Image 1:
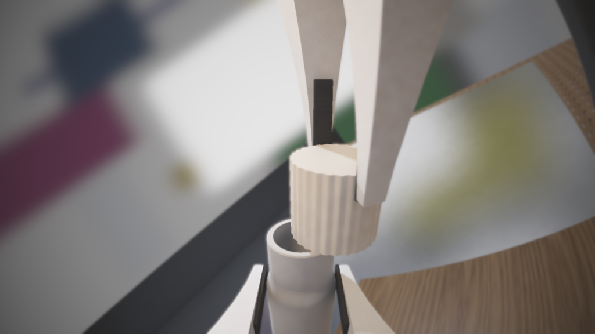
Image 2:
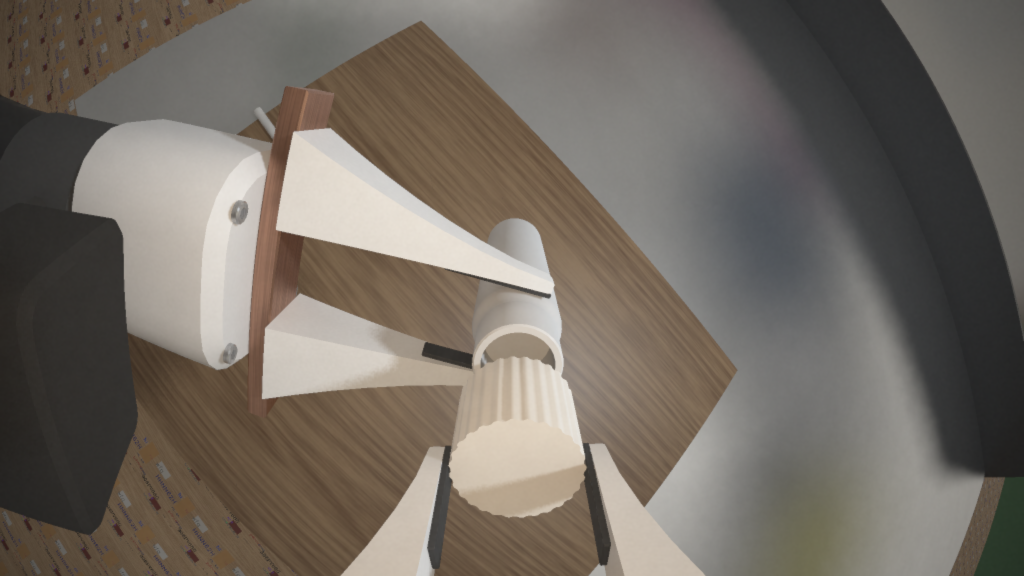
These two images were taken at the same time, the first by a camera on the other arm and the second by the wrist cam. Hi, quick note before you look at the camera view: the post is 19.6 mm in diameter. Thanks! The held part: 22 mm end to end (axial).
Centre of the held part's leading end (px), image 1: [334, 229]
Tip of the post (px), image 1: [301, 235]
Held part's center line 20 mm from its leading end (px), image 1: [338, 165]
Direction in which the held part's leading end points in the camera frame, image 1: [0.00, 0.94, 0.34]
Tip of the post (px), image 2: [517, 366]
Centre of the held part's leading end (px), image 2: [516, 405]
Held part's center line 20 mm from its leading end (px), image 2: [517, 465]
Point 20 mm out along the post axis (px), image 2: [519, 422]
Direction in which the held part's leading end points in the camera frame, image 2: [-0.02, -0.33, 0.94]
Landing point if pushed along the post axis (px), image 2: [516, 405]
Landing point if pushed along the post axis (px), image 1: [334, 229]
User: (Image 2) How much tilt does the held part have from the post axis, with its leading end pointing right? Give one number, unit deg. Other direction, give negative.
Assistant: 0
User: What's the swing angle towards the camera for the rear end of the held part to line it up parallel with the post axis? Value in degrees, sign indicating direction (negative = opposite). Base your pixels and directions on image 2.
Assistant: 0
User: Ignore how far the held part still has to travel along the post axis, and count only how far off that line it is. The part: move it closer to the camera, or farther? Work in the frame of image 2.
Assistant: Closer
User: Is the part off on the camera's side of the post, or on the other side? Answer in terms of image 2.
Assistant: the other side
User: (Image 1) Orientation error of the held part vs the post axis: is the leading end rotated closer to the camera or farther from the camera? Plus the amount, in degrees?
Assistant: 0°
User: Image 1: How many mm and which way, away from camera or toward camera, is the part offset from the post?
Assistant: 3.4 mm away from the camera.
